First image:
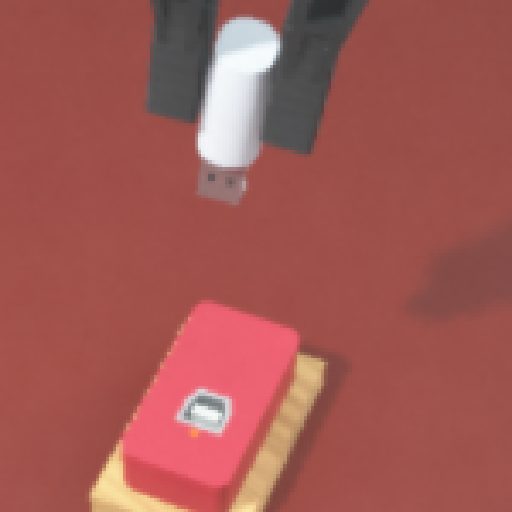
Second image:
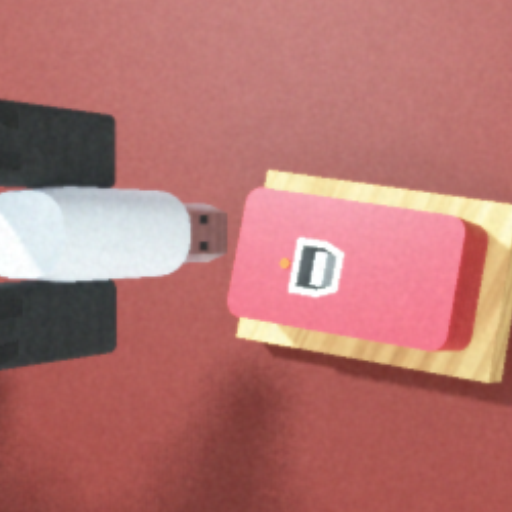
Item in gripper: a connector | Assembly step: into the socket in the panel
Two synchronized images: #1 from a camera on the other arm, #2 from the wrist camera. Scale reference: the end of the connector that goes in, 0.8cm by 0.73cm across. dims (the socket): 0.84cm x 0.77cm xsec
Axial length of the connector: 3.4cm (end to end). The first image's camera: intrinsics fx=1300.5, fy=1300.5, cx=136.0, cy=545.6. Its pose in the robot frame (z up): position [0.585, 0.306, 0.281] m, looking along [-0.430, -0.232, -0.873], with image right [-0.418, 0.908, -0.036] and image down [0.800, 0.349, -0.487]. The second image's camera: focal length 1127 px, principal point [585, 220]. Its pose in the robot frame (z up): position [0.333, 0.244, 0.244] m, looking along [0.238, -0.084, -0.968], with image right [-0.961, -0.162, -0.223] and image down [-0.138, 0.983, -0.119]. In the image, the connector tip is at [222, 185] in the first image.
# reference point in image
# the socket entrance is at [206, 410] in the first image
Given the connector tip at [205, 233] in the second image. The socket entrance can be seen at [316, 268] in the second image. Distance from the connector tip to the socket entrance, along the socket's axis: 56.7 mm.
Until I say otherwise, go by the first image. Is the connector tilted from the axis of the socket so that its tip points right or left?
left
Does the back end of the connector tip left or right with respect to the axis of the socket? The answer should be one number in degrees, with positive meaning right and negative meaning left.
6
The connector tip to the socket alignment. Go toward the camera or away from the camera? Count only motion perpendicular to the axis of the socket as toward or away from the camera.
toward
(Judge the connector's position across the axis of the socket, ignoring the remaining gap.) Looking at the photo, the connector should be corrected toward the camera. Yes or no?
Yes
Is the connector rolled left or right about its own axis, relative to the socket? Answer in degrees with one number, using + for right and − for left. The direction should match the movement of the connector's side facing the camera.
8
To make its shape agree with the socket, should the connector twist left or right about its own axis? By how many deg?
left, 8°
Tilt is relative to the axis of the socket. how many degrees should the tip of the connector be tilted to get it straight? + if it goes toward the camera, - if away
+4°
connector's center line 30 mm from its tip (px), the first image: [243, 64]
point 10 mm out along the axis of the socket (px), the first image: [207, 383]
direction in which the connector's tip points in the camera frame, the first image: [-0.06, 0.41, 0.91]
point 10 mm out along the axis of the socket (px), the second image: [291, 264]
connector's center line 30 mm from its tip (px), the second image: [48, 234]
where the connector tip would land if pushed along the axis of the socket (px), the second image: [370, 265]
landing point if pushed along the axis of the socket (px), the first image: [216, 371]
